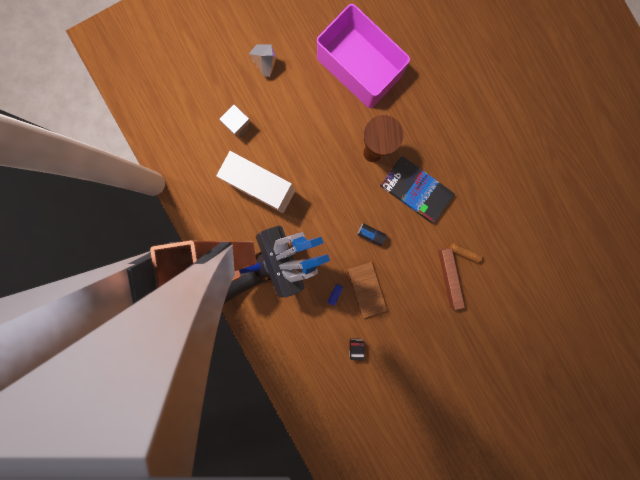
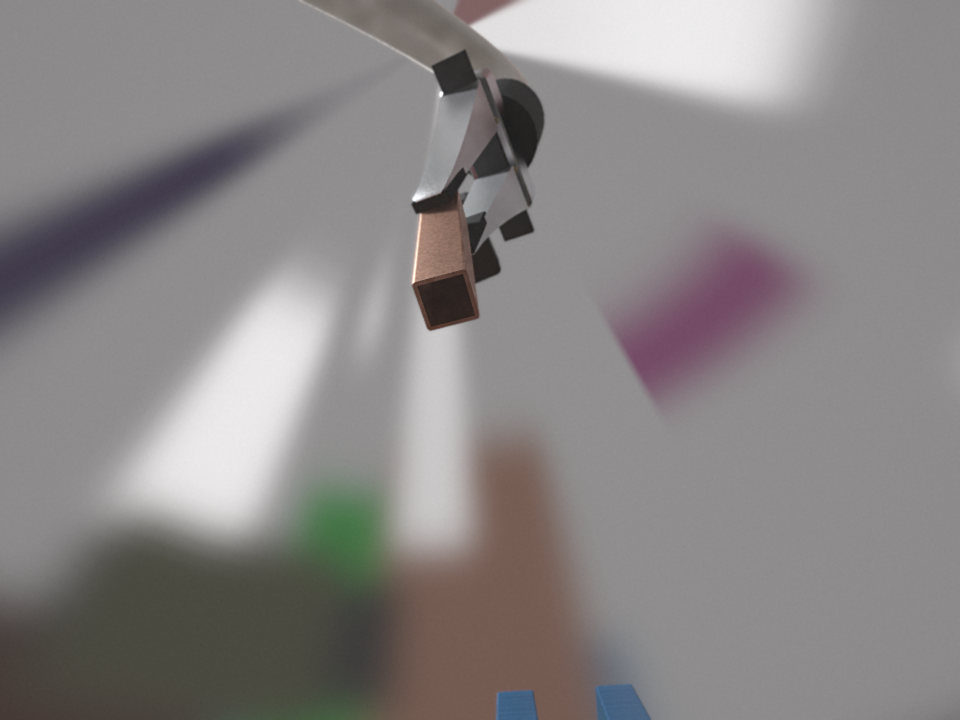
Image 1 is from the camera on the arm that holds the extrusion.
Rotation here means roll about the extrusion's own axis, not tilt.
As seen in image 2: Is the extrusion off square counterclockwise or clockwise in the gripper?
Clockwise
